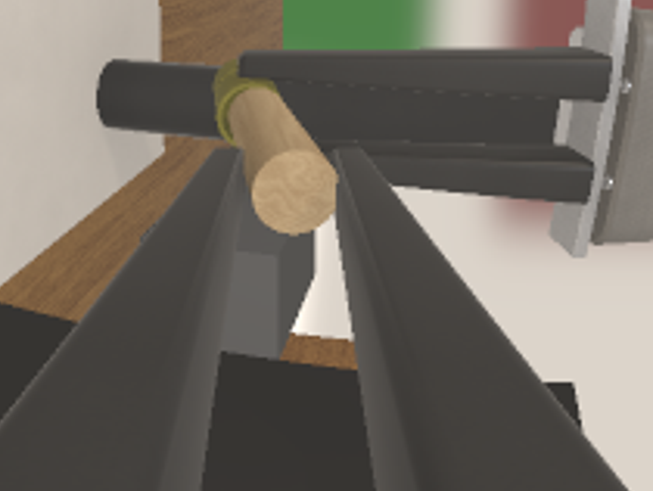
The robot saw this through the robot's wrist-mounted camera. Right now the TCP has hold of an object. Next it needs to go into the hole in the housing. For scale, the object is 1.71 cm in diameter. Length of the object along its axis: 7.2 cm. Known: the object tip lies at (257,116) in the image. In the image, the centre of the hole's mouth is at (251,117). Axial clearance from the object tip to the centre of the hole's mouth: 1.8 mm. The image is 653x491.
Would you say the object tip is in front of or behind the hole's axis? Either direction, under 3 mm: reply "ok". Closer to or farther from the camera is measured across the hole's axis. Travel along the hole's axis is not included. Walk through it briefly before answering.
Tip at (257,116), hole at (251,117)
Gap along the axis ≈ 1.8 mm
Pushed straight in, it lands at (257,115)
Its miss has a component of 0.3 px toward the viewer
Scale that way ≈ 3.26 px/mm
Offset = 0.3 / 3.26 = 0.1 mm
Answer: ok
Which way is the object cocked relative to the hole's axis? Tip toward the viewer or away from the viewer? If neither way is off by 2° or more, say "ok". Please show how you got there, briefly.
If it were straight, the object would be seen about 16° from end-on
It's seen about 13° from end-on
Its tail end leans 16 - 13 = 3° toward the viewer, so its tip points away from the viewer
Answer: away
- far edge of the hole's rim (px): (260,144)
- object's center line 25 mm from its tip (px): (267,136)
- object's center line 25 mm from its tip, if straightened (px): (266,141)
